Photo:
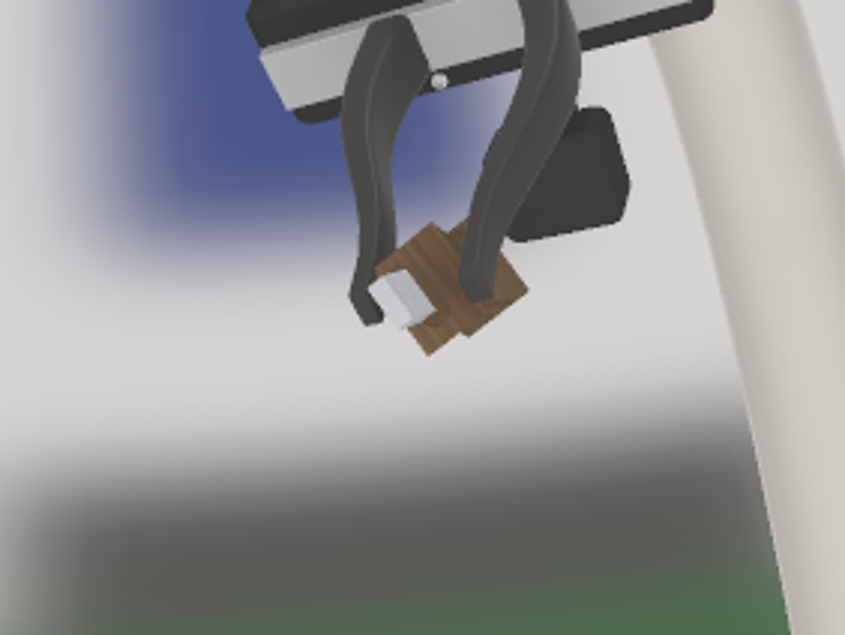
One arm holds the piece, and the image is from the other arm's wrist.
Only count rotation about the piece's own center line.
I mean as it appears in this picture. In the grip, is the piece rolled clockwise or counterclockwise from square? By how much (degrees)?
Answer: counterclockwise, 25°

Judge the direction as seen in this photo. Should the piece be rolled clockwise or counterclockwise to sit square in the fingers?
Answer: clockwise
